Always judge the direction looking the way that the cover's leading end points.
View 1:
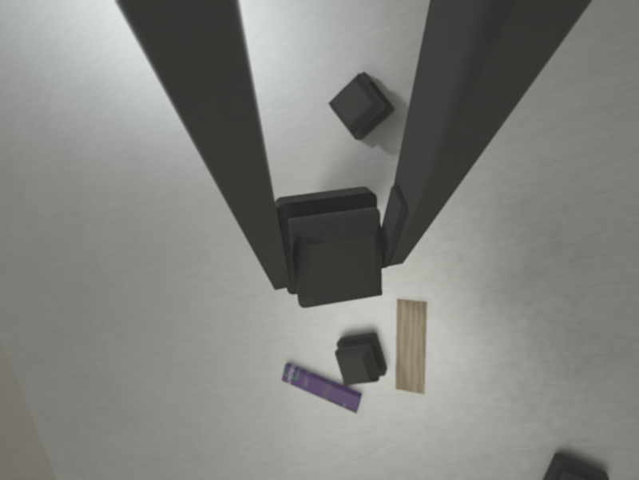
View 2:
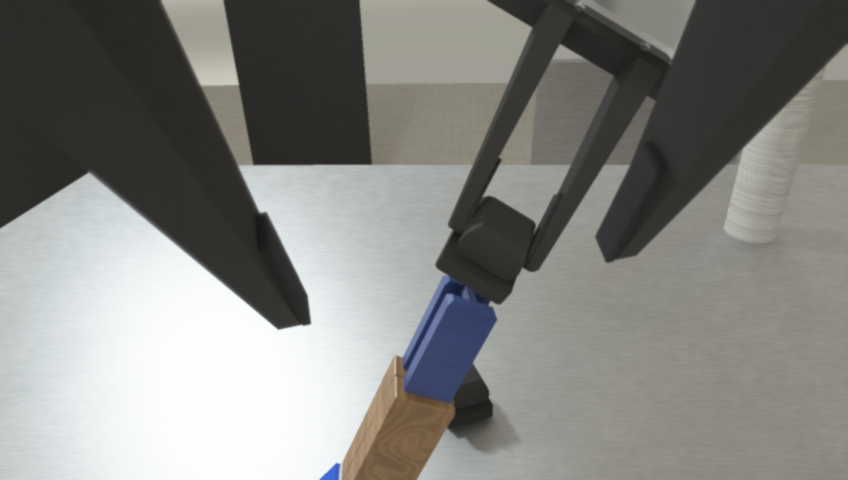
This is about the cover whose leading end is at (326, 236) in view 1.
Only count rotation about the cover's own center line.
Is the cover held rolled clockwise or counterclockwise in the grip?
clockwise

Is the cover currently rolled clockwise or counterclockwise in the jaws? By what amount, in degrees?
clockwise, 3°
